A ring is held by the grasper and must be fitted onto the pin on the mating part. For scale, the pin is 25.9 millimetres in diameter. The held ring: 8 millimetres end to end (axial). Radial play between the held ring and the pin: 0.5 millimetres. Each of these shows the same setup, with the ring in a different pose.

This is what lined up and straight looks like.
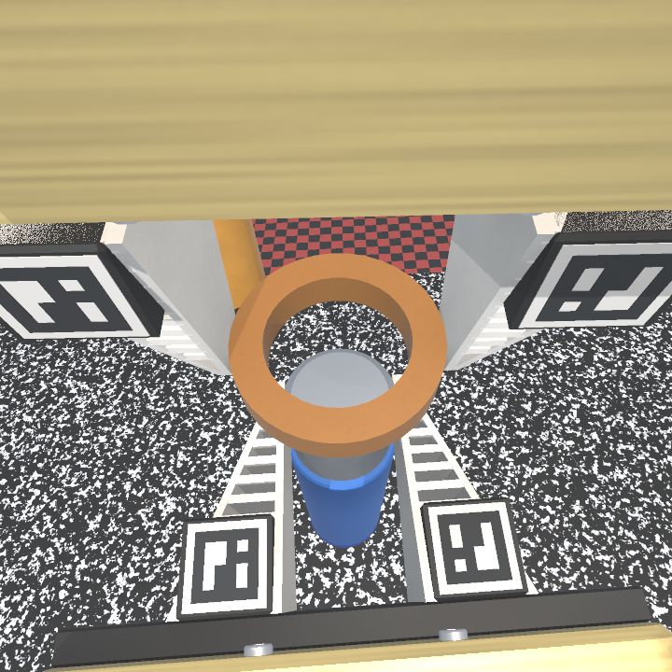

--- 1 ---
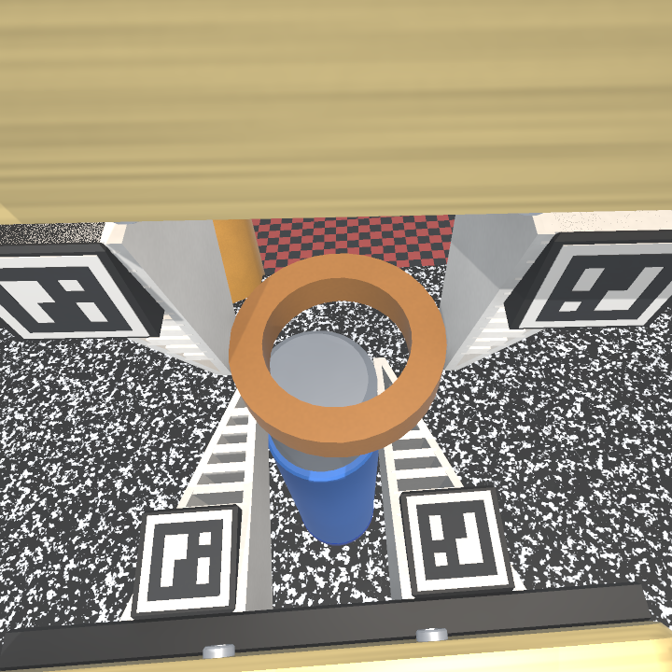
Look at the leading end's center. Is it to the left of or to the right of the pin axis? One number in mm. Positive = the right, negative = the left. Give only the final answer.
5.2

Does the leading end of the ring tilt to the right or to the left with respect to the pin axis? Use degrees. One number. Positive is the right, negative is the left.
1

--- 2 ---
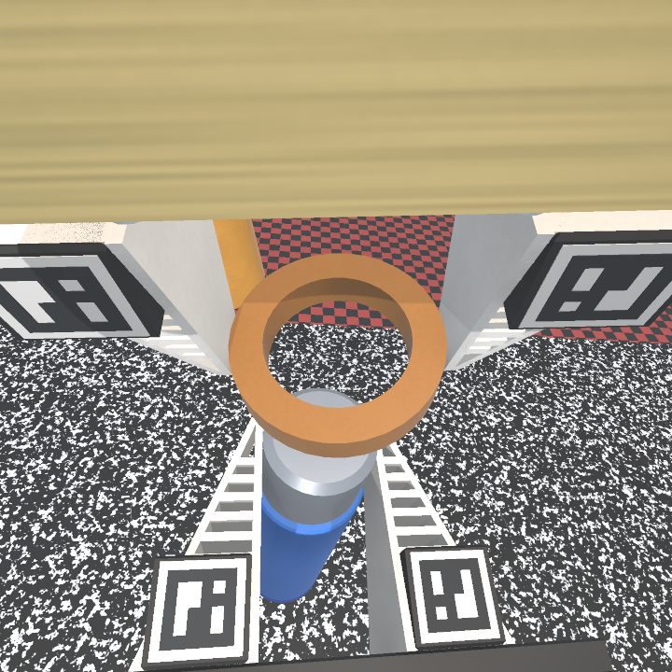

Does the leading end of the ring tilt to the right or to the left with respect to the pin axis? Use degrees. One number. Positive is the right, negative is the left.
8

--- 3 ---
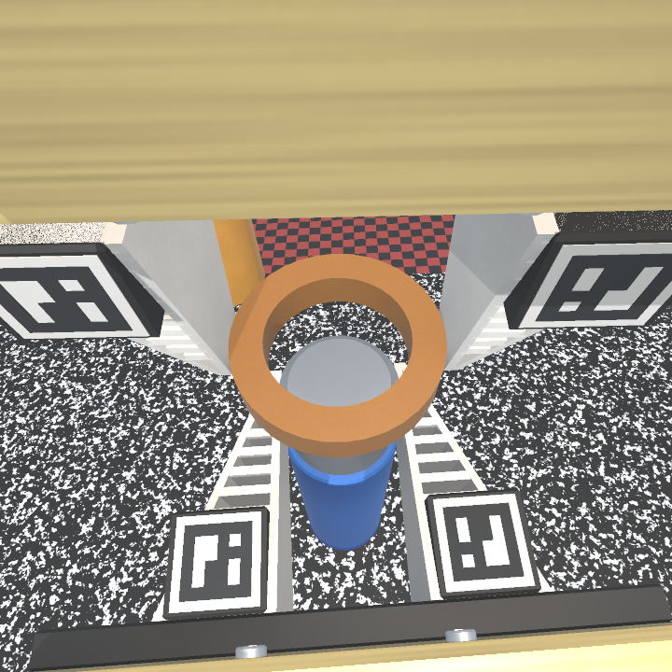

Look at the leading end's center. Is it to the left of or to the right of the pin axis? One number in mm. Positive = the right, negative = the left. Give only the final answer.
0.0

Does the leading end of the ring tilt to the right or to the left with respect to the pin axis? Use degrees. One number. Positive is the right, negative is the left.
0

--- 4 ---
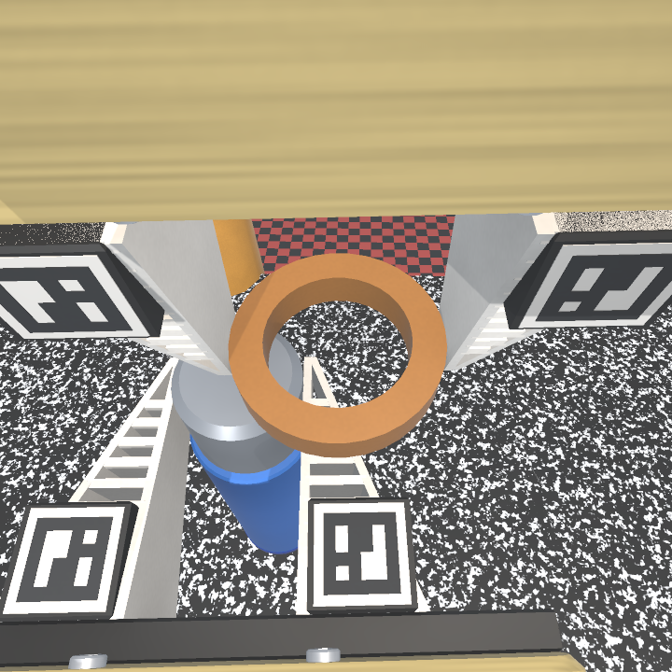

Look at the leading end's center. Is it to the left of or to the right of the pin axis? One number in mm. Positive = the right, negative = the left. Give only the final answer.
19.9

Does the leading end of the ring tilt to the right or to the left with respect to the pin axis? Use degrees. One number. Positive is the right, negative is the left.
2

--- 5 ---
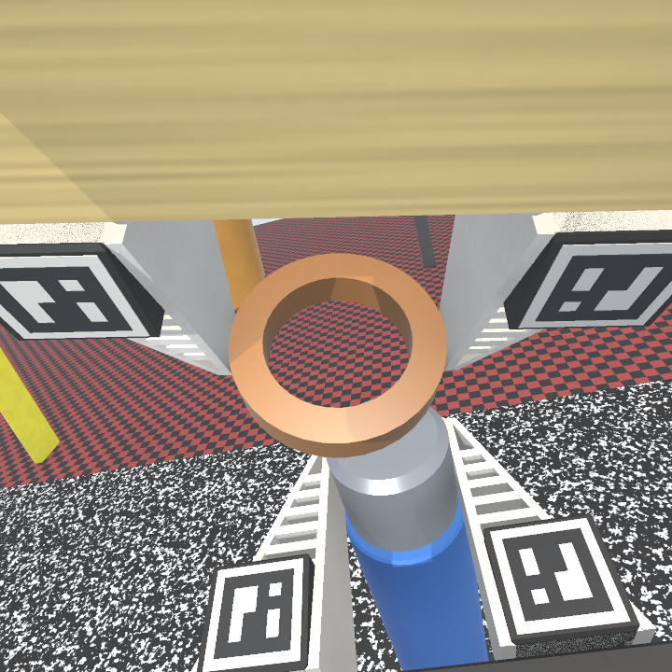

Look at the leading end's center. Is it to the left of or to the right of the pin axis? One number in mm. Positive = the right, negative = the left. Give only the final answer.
-4.5

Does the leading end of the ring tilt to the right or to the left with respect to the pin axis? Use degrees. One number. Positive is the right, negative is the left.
-8

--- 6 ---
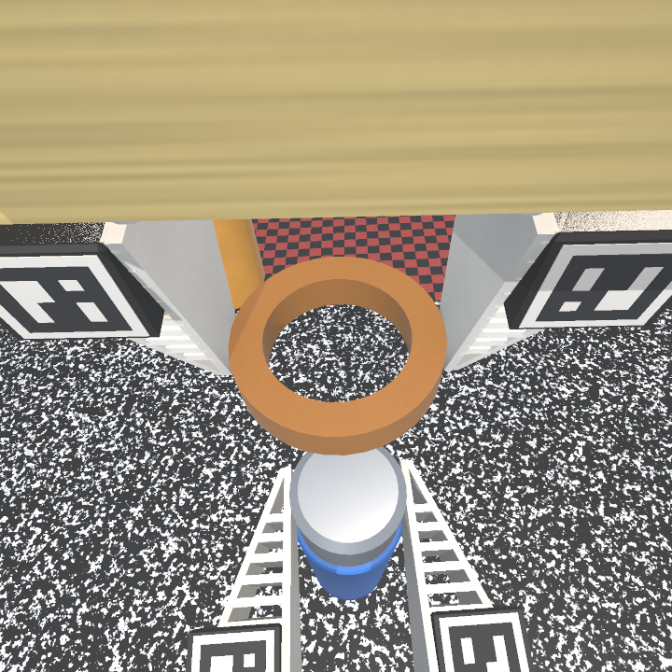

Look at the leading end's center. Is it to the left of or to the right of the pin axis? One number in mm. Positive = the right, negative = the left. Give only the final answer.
-1.1

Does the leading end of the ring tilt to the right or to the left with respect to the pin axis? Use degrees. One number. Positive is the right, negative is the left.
1

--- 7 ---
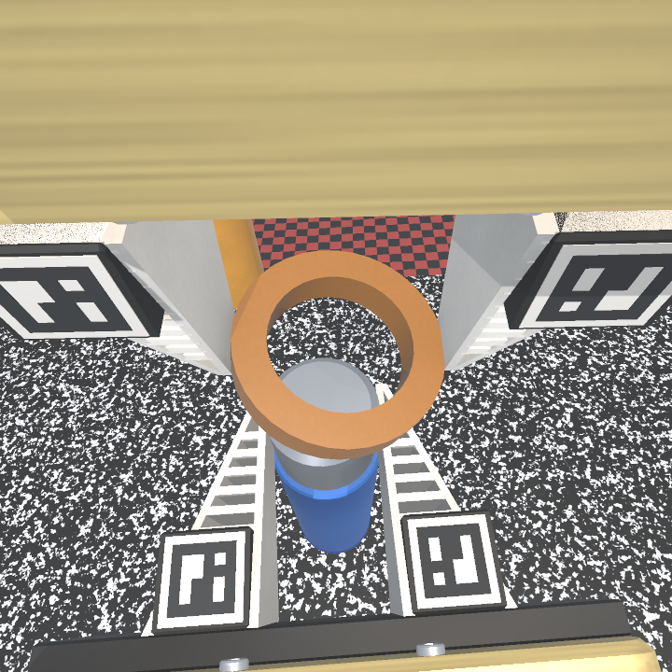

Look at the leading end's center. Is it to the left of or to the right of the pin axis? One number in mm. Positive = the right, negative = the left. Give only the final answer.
3.5

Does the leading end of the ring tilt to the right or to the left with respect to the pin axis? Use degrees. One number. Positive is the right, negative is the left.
-11
